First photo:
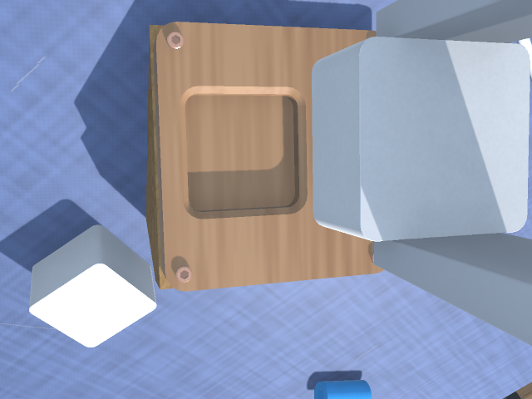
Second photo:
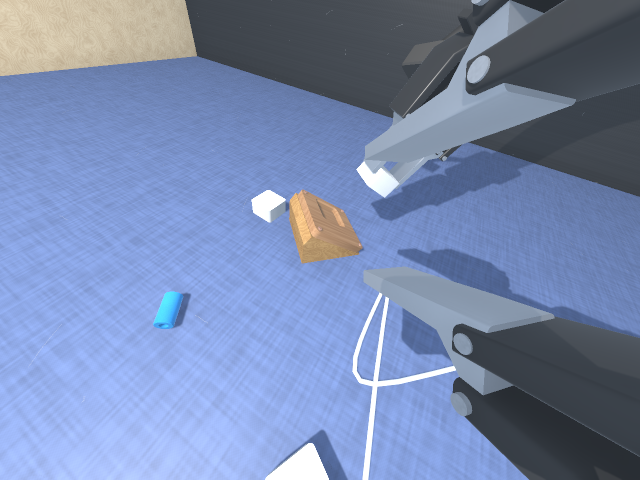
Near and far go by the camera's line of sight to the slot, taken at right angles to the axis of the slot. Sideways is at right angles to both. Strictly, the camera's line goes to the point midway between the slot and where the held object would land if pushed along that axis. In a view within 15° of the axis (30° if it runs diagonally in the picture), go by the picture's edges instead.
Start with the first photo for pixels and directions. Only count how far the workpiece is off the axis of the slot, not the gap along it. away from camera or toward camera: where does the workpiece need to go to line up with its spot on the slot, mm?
toward camera, 14 mm
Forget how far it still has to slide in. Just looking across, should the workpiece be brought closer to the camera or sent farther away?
closer
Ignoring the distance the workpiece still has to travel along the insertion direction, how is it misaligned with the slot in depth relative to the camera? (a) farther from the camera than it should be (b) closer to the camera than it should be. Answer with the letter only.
a
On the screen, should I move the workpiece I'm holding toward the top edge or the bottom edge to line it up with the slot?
bottom
